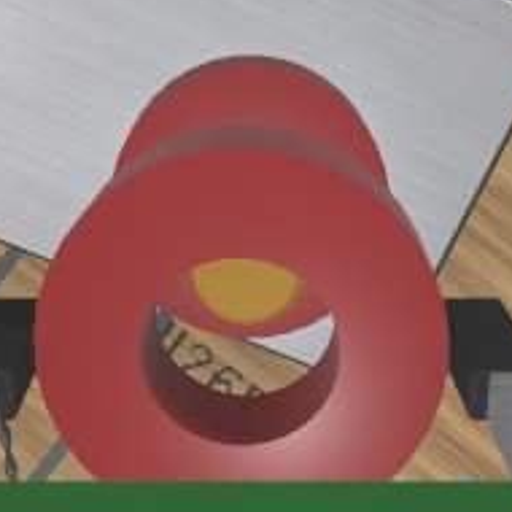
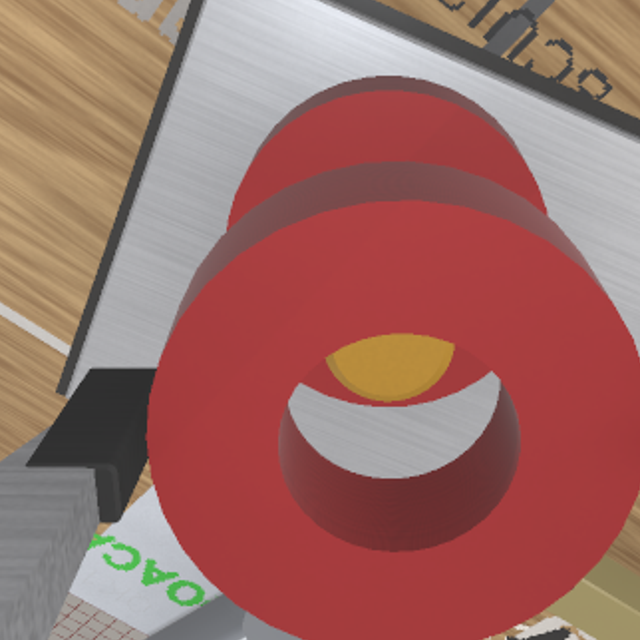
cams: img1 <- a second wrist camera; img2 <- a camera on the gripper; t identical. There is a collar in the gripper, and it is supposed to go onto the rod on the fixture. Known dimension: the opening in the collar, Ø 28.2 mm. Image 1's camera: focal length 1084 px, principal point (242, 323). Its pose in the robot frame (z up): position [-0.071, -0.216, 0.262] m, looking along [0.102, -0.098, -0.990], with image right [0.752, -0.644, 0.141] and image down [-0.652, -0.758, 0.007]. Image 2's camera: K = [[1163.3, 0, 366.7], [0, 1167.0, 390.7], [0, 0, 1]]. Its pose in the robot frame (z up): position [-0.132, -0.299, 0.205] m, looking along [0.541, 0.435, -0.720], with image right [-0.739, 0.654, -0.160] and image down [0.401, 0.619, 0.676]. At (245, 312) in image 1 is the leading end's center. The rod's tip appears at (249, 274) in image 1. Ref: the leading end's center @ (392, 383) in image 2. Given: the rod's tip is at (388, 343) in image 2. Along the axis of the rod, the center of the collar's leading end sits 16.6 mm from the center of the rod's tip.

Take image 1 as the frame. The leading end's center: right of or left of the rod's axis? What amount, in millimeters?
0.6 mm left
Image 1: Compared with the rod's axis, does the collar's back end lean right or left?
Left
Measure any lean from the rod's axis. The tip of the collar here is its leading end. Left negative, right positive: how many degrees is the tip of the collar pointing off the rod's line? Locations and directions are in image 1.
2°
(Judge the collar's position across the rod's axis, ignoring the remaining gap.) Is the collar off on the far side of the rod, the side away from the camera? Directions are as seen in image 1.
Yes
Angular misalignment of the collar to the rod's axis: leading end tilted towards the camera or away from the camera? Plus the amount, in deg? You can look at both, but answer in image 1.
1° away
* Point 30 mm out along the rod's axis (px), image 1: (248, 339)
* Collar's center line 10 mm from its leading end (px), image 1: (242, 333)
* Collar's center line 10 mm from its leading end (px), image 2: (396, 415)
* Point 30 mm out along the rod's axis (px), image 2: (388, 430)
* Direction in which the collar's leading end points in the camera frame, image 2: [-0.02, -0.41, 0.91]
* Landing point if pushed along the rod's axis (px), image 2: (392, 339)
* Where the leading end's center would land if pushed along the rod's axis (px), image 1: (245, 278)
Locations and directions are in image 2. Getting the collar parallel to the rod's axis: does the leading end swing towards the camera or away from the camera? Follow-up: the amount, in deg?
1° away
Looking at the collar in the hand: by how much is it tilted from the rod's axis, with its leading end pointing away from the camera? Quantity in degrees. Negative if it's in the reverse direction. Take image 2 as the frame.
-1
